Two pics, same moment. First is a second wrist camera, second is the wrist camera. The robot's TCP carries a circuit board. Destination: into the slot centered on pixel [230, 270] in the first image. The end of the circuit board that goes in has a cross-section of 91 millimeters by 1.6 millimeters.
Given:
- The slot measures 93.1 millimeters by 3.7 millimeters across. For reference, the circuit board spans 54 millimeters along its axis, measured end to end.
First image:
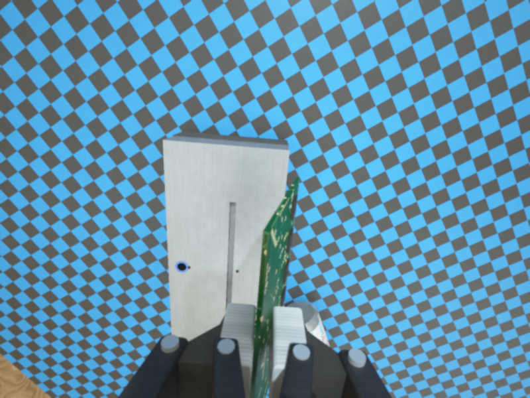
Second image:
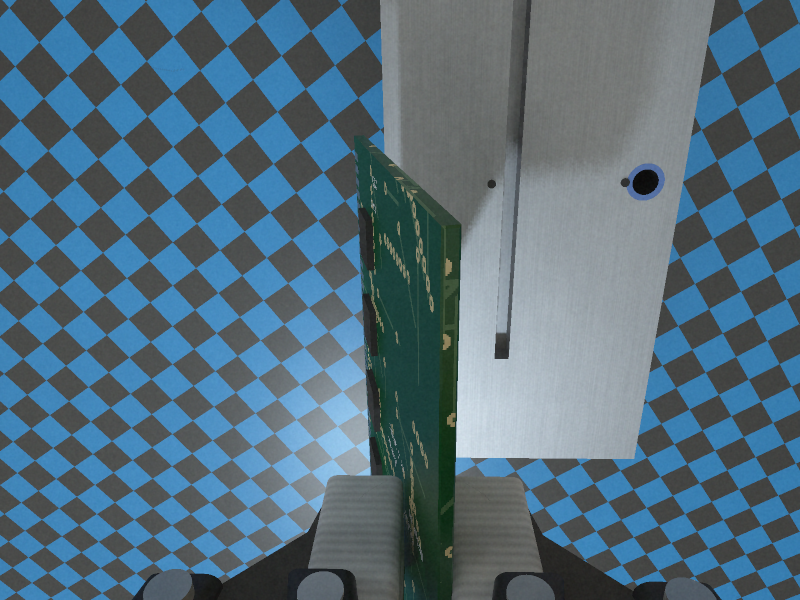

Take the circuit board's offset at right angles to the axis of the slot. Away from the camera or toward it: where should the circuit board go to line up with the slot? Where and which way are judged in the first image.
Away from it
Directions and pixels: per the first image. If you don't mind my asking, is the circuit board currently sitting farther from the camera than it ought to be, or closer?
closer
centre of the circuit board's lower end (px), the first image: x=286, y=271
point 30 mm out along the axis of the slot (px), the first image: x=222, y=303
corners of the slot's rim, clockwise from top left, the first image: x=229, y=202, x=236, y=202, x=230, y=327, x=224, y=327
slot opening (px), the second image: x=511, y=183
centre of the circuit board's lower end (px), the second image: x=370, y=379
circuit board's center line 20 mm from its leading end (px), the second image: x=388, y=443
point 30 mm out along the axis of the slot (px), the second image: x=534, y=217
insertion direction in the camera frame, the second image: [0.04, -0.39, 0.92]
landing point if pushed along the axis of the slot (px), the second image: x=383, y=299
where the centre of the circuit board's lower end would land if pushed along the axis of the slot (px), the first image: x=283, y=233
